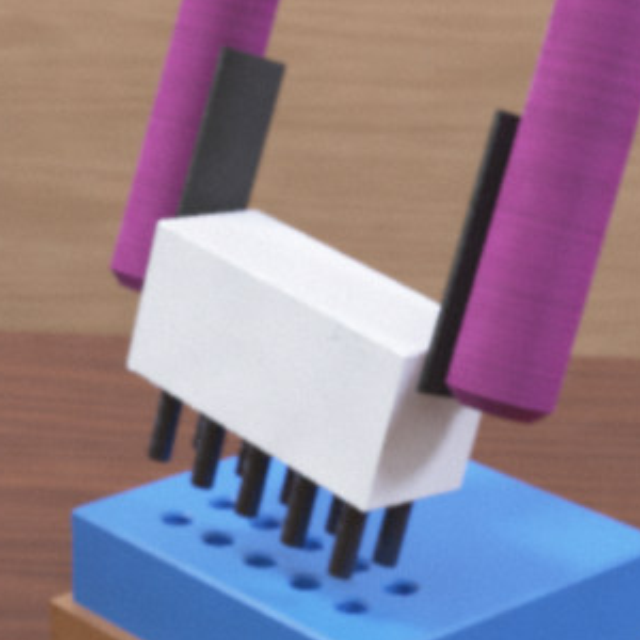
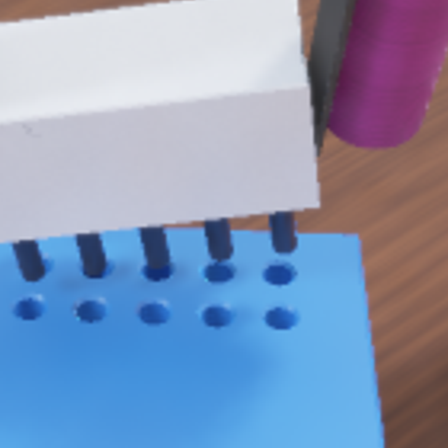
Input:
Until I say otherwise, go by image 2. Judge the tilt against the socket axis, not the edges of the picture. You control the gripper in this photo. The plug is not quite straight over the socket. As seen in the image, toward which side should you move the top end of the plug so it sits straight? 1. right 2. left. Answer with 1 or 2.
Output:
1
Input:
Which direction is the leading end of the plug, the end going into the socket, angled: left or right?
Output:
right
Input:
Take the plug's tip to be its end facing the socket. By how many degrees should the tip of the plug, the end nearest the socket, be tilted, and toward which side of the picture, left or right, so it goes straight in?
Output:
9° to the left
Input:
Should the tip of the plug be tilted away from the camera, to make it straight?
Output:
No
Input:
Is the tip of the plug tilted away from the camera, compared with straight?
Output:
Yes
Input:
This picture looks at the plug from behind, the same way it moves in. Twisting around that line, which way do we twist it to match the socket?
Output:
Clockwise.
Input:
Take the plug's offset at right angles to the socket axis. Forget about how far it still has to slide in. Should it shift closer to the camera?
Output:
Yes
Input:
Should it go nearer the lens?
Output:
Yes
